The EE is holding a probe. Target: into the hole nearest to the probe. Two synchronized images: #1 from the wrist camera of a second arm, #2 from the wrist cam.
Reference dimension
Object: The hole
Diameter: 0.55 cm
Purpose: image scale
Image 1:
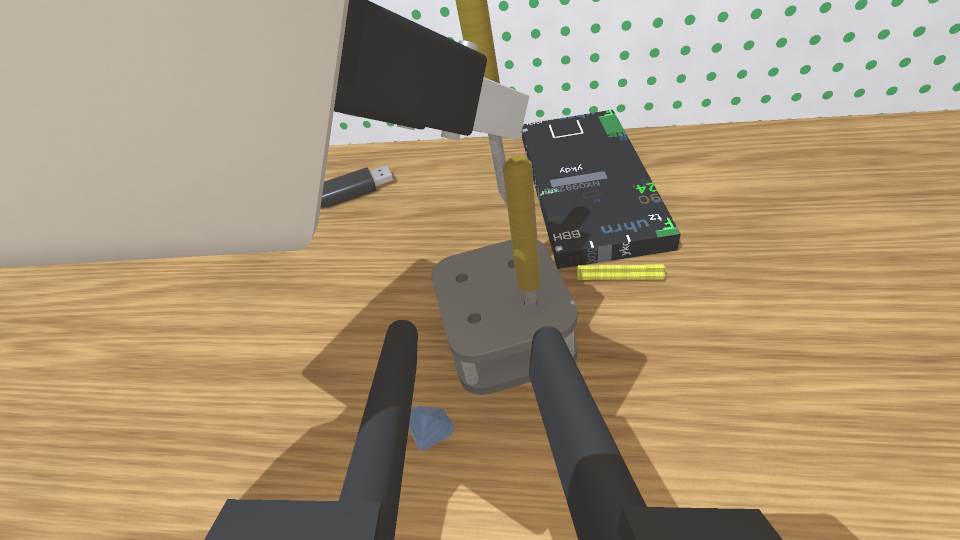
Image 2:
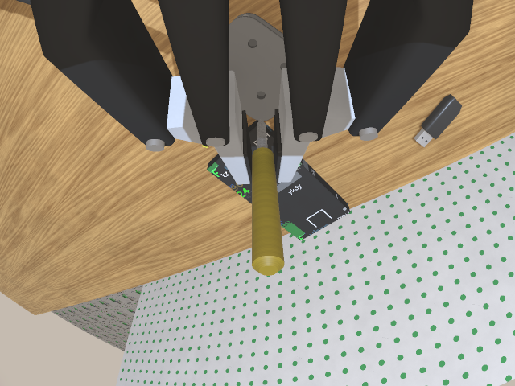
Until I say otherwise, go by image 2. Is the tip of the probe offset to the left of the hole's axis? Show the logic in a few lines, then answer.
Tip at (260, 119), hole at (261, 95)
Gap along the axis ≈ 31.7 mm
Pushed straight in, it lands at (262, 97)
Its miss has a component of 1.7 px to the right
Scale that way ≈ 1.62 px/mm
Offset = 1.7 / 1.62 = 1.0 mm
=> No
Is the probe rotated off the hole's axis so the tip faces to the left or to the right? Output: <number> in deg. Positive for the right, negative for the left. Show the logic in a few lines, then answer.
Tip at (260, 119)
50 mm back along its center line: (264, 179)
If it were straight, that would be at (256, 178)
The difference has a component of 7.8 px to the right
At about 2.65 px/mm, that's 7.8 / 2.65 = 2.9 mm
Its back end leans asin(2.9 / 50) = 3° that way, so its tip points to the left
=> -3
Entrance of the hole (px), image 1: (514, 263)
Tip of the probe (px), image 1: (506, 204)
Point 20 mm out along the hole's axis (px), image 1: (509, 229)
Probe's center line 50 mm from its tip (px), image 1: (485, 81)
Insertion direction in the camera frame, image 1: [0.13, 0.69, 0.71]
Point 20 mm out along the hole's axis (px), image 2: (259, 108)
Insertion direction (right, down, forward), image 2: [0.04, -0.66, 0.75]
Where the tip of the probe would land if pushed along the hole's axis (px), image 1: (513, 261)
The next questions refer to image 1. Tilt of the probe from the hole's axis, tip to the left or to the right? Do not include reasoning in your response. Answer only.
Right
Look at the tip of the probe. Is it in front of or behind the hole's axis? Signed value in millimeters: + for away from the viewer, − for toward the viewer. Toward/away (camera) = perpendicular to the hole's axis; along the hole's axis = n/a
1.5
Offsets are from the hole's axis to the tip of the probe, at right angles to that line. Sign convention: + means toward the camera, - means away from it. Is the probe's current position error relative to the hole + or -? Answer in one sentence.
The error is -.
